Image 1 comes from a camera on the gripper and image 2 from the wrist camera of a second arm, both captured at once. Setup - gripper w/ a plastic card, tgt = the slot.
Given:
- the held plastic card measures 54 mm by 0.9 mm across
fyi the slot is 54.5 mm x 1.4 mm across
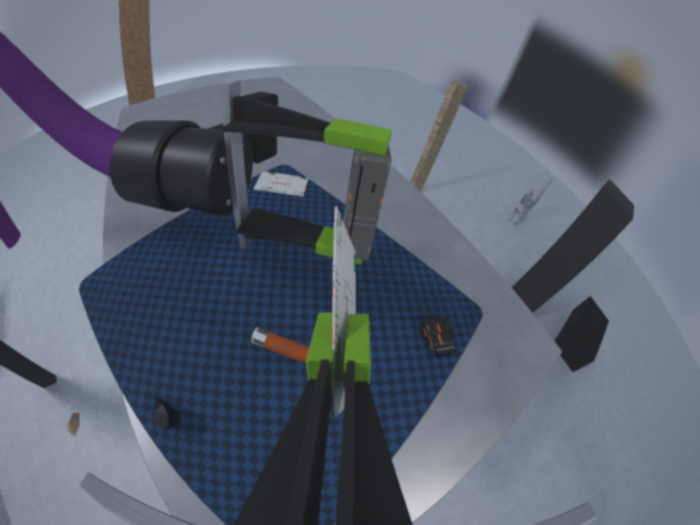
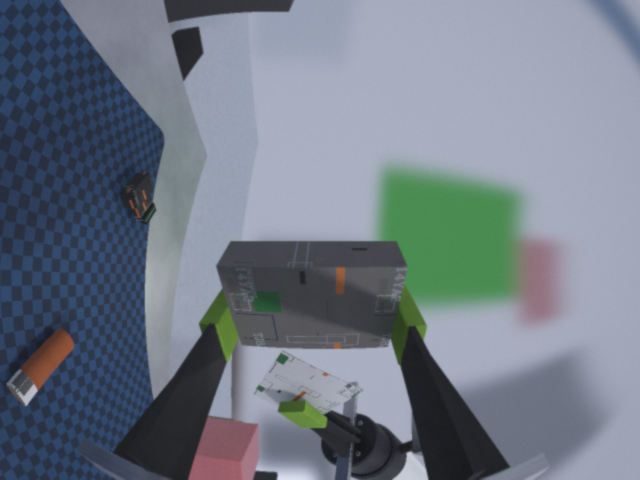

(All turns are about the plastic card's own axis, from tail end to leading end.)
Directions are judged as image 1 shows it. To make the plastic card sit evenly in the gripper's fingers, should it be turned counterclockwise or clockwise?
Clockwise

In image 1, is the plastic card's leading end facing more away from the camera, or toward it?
Away

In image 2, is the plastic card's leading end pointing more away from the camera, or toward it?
Toward

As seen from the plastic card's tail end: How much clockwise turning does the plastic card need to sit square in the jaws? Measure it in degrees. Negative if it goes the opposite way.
+8

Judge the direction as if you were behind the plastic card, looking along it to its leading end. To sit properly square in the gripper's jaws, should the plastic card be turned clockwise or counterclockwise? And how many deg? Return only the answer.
Clockwise, 8 degrees
